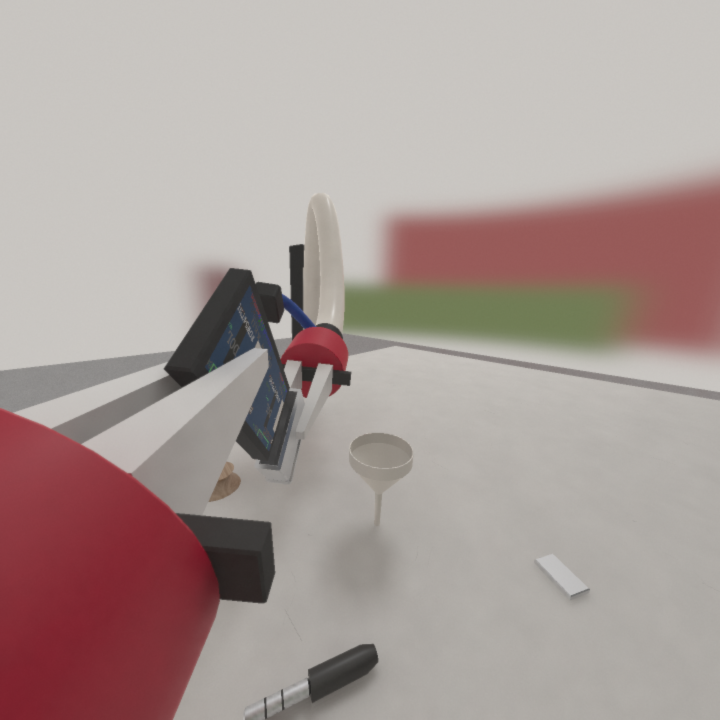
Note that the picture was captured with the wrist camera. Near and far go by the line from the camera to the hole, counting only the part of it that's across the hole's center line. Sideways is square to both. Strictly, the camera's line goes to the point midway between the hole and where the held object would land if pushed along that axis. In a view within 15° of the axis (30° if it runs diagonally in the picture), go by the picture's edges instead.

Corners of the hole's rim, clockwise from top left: (282, 390), (296, 392), (276, 465), (259, 463)
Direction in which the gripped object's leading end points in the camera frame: [-0.05, 0.58, 0.81]

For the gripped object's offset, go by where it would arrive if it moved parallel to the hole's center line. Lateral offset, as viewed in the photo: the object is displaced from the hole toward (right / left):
Left

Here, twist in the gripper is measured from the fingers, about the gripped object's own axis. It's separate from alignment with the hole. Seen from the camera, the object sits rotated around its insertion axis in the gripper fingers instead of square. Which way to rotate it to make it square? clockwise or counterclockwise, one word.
counterclockwise

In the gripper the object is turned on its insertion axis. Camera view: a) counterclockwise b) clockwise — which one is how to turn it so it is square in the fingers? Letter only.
a
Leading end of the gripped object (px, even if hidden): (273, 420)
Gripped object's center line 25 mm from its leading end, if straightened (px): (265, 405)
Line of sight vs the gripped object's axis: 27°
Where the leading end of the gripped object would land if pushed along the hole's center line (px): (276, 425)
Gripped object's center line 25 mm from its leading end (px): (265, 405)
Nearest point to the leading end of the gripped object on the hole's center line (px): (277, 419)
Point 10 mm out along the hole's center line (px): (277, 419)

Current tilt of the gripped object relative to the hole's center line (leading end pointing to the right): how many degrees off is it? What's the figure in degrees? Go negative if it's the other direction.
0

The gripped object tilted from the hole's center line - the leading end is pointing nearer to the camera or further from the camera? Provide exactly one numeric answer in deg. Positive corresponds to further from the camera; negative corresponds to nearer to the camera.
0

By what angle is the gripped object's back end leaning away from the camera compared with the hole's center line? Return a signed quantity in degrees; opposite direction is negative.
0
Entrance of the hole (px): (279, 424)
